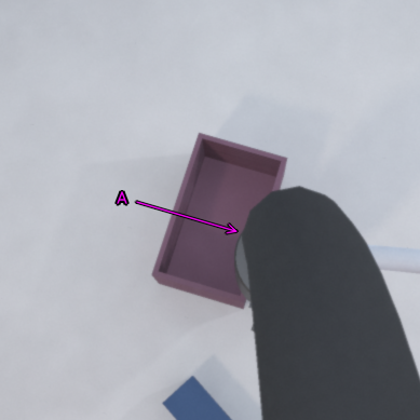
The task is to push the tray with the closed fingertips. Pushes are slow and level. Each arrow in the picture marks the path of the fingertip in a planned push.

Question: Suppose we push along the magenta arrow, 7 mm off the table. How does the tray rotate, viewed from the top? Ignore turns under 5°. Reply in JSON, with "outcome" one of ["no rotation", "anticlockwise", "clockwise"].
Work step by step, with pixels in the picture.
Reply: The push goes from (136, 202) to (236, 231).
In the picture, it goes mostly right.
The center of mass is at (221, 223).
The push's line passes through the center of mass.
Pushing right, through the center of mass, slides it with almost no turn.
Answer: {"outcome": "no rotation"}
